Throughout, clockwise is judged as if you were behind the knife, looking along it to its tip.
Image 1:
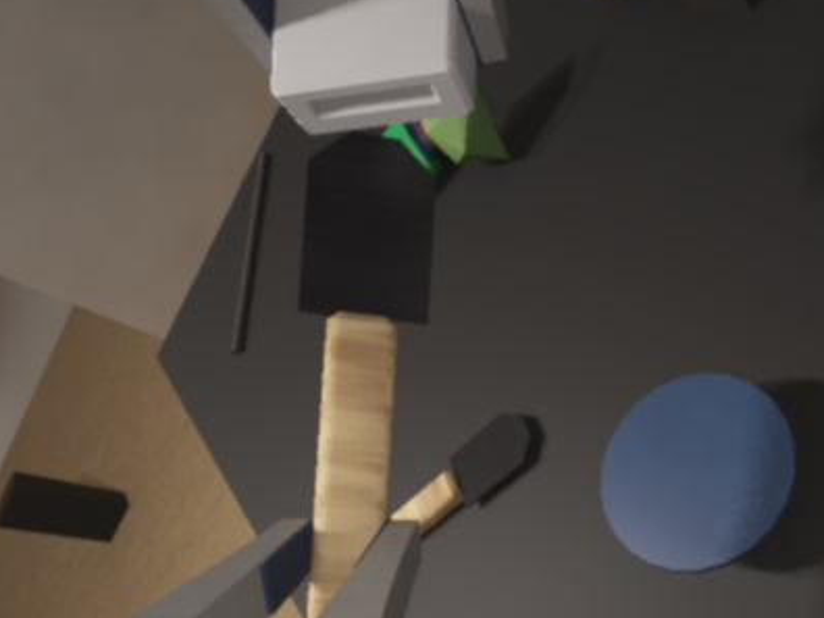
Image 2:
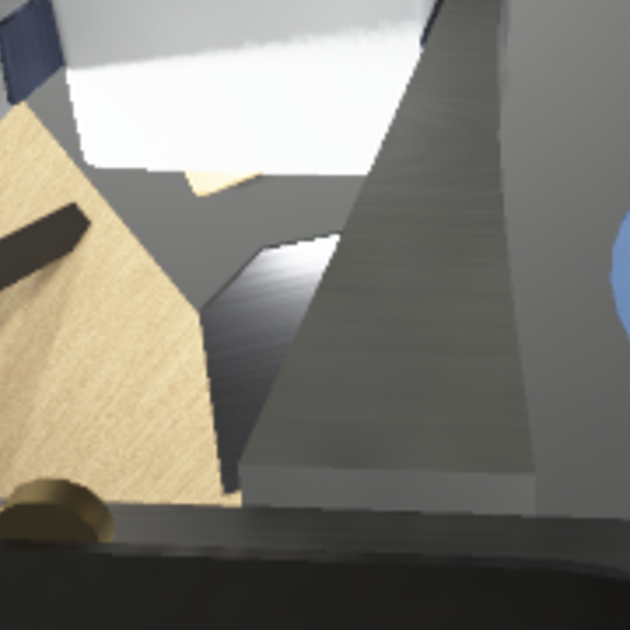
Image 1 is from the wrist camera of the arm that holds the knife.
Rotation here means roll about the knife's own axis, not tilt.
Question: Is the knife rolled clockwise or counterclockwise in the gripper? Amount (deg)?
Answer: clockwise, 11°
